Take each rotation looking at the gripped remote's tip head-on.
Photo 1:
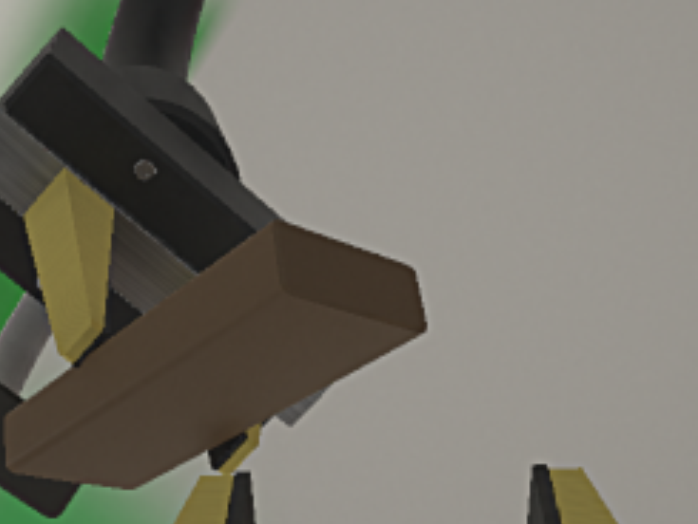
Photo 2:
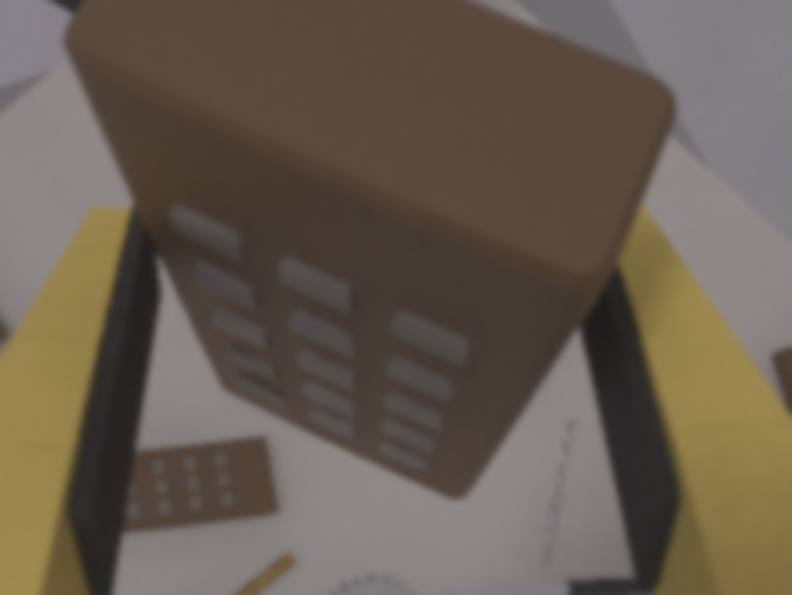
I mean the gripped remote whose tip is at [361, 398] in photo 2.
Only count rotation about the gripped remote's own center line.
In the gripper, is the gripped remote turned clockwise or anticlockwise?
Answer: anticlockwise

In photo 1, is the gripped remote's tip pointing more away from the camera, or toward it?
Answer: toward
